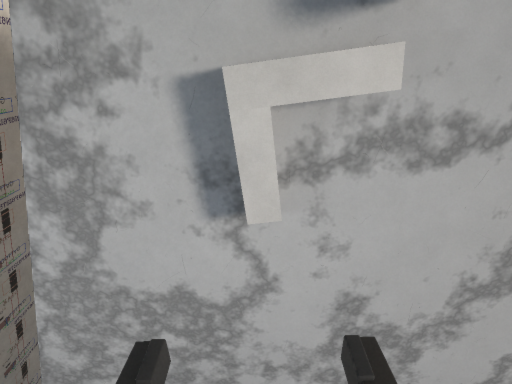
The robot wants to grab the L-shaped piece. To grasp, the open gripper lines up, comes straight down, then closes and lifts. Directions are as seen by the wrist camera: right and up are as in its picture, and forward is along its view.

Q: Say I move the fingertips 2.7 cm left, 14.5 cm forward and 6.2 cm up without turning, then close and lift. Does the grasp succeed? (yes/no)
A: no

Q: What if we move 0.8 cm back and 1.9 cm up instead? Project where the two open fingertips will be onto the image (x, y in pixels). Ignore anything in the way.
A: [161, 307] and [349, 303]

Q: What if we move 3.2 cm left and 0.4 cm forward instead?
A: [89, 343] and [254, 340]

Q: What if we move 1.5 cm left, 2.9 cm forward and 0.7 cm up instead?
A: [157, 299] and [291, 296]

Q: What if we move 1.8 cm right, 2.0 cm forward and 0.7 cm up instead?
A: [223, 308] and [369, 305]

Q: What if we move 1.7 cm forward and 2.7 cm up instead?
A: [181, 263] and [329, 259]

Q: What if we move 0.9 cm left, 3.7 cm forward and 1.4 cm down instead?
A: [174, 335] and [300, 332]
